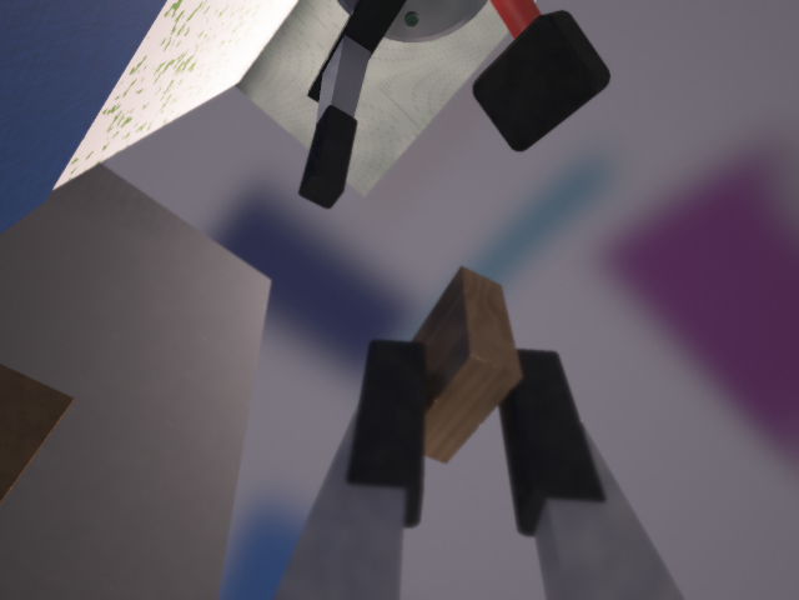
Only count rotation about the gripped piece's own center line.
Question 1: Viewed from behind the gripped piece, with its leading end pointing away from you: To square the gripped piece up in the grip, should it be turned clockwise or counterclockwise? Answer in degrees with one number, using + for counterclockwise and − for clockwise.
24

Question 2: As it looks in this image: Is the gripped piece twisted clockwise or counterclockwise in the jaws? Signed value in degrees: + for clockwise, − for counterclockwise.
24

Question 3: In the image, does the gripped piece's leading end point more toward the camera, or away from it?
away

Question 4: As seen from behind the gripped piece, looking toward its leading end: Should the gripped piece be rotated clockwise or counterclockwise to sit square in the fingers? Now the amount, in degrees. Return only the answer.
counterclockwise, 24°

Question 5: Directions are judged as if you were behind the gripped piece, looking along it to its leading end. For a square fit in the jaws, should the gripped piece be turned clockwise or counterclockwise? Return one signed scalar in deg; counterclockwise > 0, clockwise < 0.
24
